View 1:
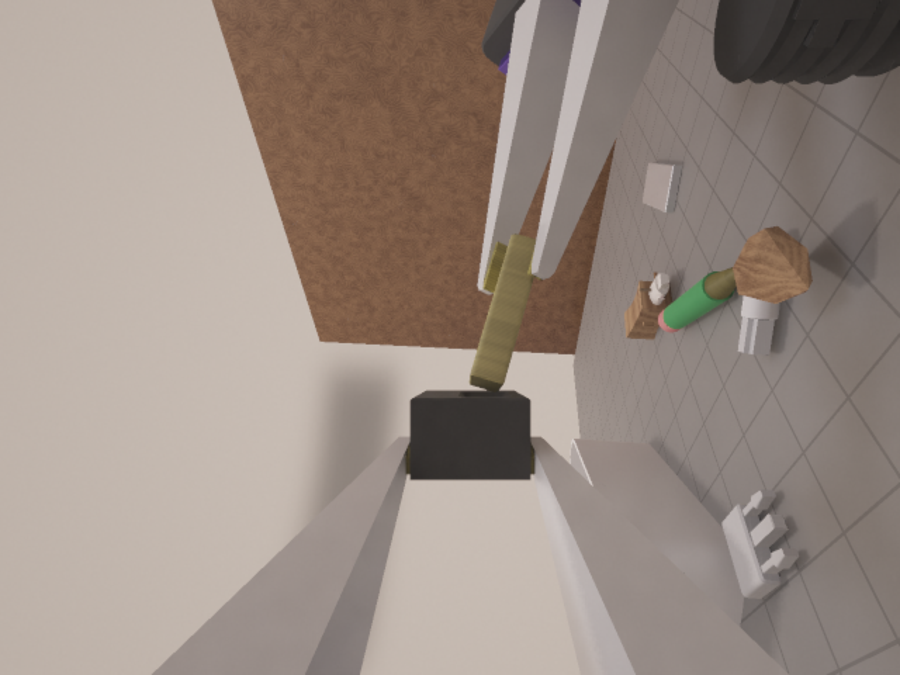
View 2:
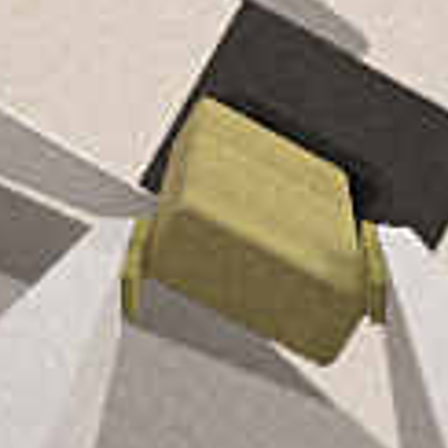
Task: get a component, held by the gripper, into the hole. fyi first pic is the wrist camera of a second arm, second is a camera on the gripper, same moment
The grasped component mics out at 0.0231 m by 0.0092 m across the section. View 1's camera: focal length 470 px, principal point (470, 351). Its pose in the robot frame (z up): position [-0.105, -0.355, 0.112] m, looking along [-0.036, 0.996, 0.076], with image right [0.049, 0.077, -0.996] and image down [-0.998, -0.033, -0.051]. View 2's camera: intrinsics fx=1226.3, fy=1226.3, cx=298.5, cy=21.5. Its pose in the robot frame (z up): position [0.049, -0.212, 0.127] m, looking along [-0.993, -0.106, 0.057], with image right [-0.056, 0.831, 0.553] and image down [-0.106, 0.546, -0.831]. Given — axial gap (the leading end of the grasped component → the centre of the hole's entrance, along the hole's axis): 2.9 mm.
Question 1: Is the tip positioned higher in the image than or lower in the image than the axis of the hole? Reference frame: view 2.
higher

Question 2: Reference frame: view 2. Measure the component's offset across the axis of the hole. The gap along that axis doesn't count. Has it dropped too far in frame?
No

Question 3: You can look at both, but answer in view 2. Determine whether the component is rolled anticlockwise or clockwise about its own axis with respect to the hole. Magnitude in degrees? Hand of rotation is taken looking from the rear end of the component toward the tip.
0°

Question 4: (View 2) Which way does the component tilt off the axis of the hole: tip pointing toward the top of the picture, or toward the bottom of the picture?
up

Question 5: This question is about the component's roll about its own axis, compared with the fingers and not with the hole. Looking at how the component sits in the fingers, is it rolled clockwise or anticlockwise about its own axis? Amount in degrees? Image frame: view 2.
clockwise, 28°
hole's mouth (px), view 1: (484, 394)
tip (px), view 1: (484, 384)
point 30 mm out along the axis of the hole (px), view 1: (484, 291)
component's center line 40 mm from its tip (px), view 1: (522, 256)
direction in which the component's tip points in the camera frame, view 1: [-0.28, 0.94, -0.18]
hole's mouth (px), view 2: (288, 177)
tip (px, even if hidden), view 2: (260, 161)
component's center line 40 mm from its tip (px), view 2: (255, 284)
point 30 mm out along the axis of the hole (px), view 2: (292, 180)
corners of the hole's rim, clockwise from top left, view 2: (230, 100), (384, 187), (347, 256), (191, 168)
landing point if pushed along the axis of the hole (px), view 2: (260, 161)
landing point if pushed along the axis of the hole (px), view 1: (484, 395)
